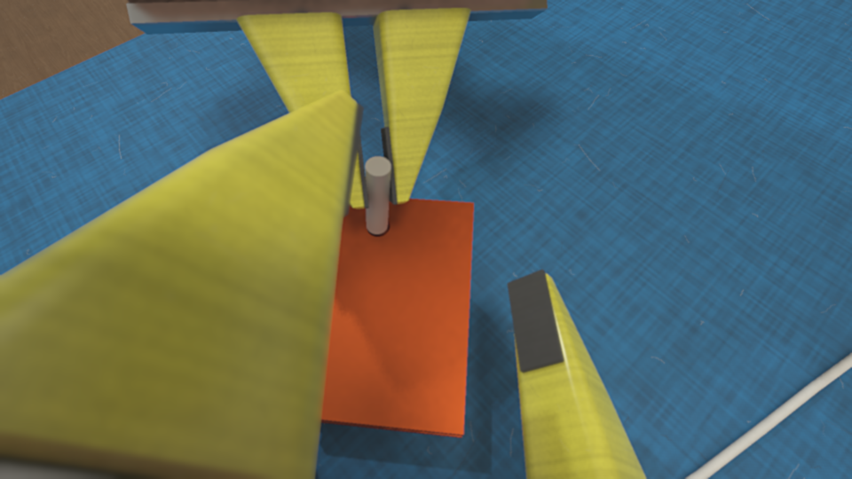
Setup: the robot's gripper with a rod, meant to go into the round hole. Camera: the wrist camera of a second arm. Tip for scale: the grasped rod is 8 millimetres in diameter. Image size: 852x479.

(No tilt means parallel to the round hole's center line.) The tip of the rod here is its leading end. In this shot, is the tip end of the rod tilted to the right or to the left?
It's tilted to the left.
